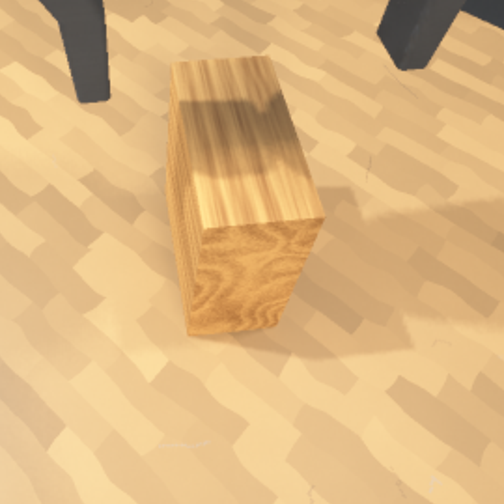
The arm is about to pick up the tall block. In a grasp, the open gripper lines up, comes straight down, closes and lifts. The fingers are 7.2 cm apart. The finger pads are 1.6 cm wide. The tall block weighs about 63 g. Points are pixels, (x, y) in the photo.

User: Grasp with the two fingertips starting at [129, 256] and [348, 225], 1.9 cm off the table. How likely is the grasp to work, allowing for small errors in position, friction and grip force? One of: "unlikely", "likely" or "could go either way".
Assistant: likely
